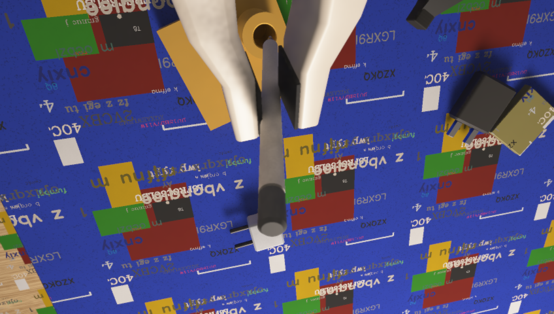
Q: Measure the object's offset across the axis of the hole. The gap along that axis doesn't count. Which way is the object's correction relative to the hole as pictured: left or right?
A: Right
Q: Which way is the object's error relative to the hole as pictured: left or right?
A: Left
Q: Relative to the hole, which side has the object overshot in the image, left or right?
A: Left
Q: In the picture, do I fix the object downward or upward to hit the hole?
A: Fix it downward in the picture.
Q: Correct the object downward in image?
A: Yes
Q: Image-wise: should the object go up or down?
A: Down
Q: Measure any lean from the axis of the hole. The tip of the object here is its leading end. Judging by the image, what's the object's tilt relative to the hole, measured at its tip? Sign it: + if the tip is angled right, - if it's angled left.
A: 9°
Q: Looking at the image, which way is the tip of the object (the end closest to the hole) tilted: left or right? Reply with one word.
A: right
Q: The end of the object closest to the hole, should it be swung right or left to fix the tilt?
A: It should be swung left.
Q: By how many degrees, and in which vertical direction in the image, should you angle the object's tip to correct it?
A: 14° down
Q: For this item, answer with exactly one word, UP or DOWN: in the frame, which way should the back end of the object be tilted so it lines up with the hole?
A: UP
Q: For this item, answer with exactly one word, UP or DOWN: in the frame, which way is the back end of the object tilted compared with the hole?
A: DOWN
